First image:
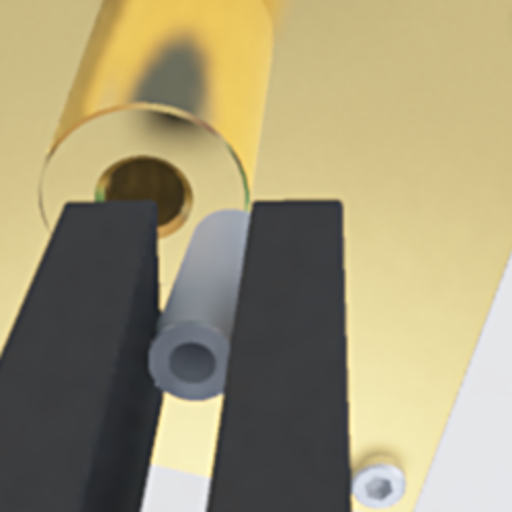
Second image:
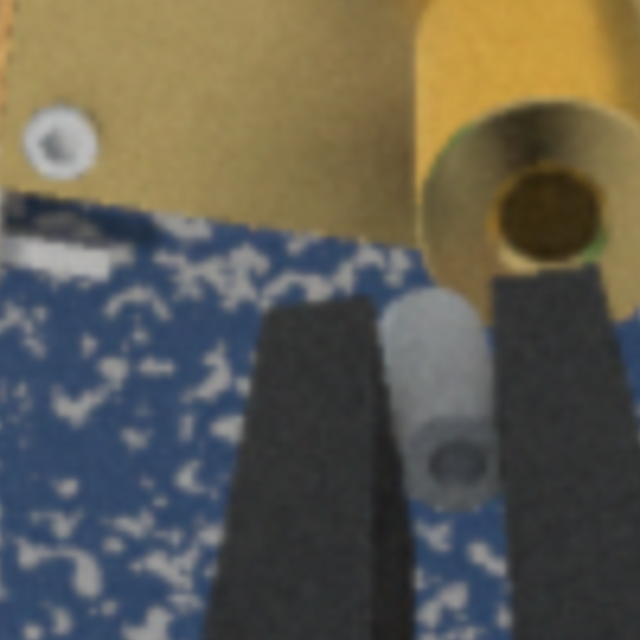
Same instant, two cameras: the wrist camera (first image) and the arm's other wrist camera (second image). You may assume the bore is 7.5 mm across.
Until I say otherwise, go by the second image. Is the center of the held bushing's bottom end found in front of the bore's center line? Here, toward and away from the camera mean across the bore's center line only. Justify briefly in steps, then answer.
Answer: The second image: leading end at (430,336), bore at (550,221)
The first image: leading end at (232,246), bore at (143,198)
Let g be the gap along the axis, d the offset away from the second image's camera, and s the offset to the right in the second image
s ≈ -9.0 mm
In the second image it looks 6.9 mm out along the axis: 0.38 g + 0.92 d + 0.05 s = 6.9
In the first image it looks 2.4 mm out along the axis: 0.5 g - 0.85 d + 0.15 s = 2.4
Solving: g = 12.4 mm, d = 2.9 mm
Final answer: no

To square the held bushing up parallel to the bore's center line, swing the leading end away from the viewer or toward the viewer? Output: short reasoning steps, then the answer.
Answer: If it were straight, the held bushing would be seen about 25° from end-on
It's seen about 26° from end-on
Its back end leans 26 - 25 = 1° away from the viewer, so its leading end points toward the viewer
Final answer: away

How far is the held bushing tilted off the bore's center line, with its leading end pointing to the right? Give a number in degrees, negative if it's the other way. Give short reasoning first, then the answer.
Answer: Leading end at (430,336)
10 mm back along its center line: (444,401)
If it were straight, that would be at (431,398)
The difference has a component of 12.7 px to the right
At about 15.18 px/mm, that's 12.7 / 15.18 = 0.8 mm
Its back end leans asin(0.8 / 10) = 5° that way, so its leading end points to the left
Final answer: -5
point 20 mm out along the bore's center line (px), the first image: (114,317)
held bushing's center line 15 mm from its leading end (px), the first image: (201,336)
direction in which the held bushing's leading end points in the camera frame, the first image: [0.00, -0.31, 0.95]
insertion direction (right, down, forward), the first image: [-0.08, -0.35, 0.93]
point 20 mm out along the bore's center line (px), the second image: (563,336)
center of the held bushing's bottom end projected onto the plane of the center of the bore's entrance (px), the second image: (428,265)
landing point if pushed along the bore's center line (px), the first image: (243,177)

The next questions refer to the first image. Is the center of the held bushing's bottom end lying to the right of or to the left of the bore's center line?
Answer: right

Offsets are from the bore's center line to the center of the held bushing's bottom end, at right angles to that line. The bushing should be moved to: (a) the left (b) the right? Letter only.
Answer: a
